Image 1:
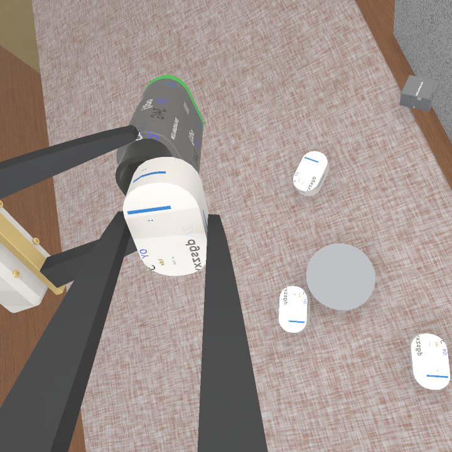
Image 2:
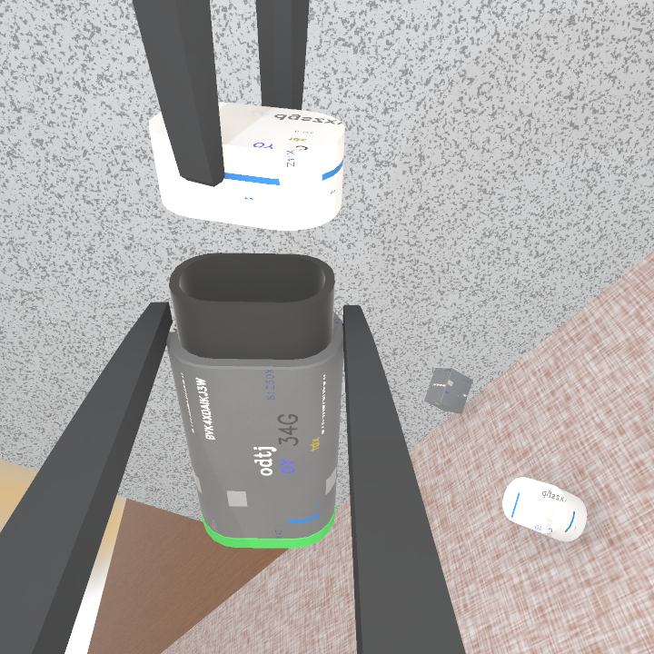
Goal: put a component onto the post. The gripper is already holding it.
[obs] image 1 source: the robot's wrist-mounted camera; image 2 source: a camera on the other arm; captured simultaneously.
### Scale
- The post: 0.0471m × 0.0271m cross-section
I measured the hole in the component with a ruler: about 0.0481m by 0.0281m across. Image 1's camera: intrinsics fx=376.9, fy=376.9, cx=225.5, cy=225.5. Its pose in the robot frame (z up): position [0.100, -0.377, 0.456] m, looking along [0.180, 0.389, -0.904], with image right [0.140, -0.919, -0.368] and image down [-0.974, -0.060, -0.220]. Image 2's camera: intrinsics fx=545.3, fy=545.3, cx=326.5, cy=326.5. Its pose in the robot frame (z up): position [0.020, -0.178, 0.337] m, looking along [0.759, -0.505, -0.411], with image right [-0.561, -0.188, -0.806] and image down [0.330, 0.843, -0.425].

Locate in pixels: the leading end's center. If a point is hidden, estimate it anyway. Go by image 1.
(173, 205)
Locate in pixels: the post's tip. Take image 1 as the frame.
(153, 195)
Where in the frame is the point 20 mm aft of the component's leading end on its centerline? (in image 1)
(168, 231)
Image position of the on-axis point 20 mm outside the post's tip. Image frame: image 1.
(147, 218)
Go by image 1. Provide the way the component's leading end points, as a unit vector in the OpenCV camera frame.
[-0.01, -0.62, 0.79]
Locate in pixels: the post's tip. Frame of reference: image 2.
(253, 277)
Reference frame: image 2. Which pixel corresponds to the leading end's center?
(252, 199)
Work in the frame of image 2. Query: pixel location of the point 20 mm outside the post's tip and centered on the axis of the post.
(248, 214)
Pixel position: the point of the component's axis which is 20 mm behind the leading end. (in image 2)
(247, 129)
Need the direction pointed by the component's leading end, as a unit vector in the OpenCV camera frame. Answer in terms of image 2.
[-0.02, 0.78, 0.62]
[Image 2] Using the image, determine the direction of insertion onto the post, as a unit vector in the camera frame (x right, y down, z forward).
[-0.02, 0.78, 0.62]
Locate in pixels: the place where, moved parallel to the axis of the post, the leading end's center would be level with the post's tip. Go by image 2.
(255, 252)
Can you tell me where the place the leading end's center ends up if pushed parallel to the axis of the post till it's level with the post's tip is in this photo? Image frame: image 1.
(176, 185)
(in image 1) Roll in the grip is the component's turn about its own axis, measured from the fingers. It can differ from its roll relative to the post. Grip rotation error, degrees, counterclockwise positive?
+11.7°
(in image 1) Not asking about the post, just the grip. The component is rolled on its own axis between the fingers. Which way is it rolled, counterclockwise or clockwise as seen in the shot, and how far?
Counterclockwise, 11.7°
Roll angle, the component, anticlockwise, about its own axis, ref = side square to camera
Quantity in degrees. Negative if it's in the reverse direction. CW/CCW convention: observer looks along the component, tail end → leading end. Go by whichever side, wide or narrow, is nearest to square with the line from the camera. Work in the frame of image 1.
21.5
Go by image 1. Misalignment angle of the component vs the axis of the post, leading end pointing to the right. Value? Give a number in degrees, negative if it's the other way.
0.0
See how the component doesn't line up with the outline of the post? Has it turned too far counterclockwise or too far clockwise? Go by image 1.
clockwise
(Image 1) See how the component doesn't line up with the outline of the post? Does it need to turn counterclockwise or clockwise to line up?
counterclockwise
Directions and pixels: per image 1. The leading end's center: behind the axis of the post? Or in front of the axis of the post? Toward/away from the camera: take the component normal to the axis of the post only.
in front
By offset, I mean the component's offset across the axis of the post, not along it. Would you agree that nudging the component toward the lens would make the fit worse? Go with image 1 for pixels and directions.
Yes
